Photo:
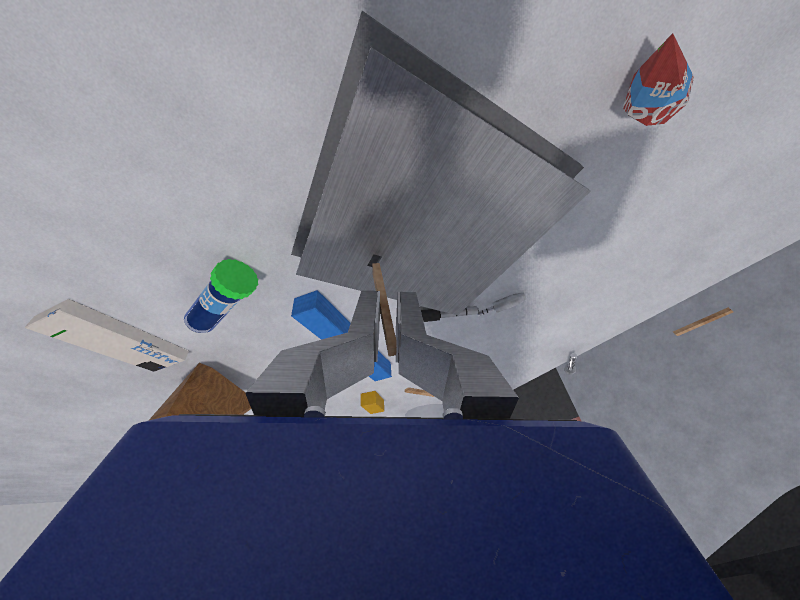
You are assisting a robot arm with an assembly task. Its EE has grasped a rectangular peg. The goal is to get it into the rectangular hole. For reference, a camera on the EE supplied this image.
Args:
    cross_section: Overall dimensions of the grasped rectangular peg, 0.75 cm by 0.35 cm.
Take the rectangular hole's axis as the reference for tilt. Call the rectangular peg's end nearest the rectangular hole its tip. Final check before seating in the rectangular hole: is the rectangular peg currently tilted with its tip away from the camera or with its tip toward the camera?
It is tilted with its tip 4° toward the camera.
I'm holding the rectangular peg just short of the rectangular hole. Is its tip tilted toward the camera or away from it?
Toward the camera.
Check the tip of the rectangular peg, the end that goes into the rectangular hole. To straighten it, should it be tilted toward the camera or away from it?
Away from it
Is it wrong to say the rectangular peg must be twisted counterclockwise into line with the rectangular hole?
Yes
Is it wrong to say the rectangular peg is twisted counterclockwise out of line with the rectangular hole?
No
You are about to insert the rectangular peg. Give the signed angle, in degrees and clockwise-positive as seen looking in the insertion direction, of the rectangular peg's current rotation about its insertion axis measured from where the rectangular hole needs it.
-24°
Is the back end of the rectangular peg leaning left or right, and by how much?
Right, 6°
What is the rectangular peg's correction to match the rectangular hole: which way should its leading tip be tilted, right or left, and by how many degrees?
Right, 6 degrees
